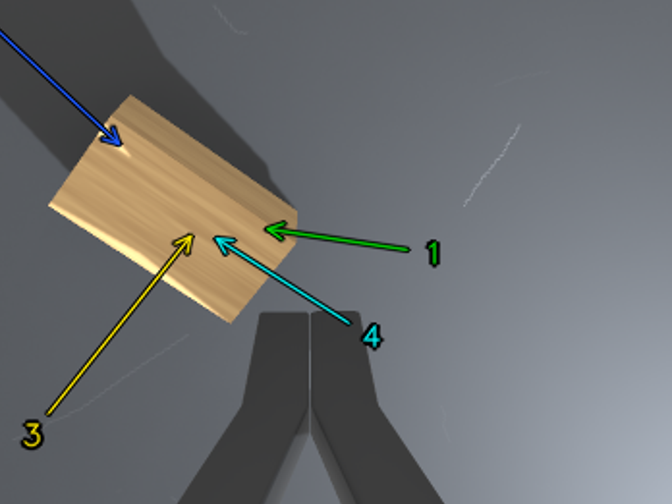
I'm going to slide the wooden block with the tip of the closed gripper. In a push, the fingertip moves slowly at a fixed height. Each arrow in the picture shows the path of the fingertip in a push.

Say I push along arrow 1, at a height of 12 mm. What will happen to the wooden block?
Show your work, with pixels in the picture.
The push goes from (407, 249) to (267, 229).
In the picture, it goes mostly left.
The center of mass is at (180, 208). Projected to the push's height, it's at (177, 215).
The push's line passes through the center of mass.
Pushing left, through the center of mass, slides it with almost no turn.
Answer: It slides along with almost no turn.
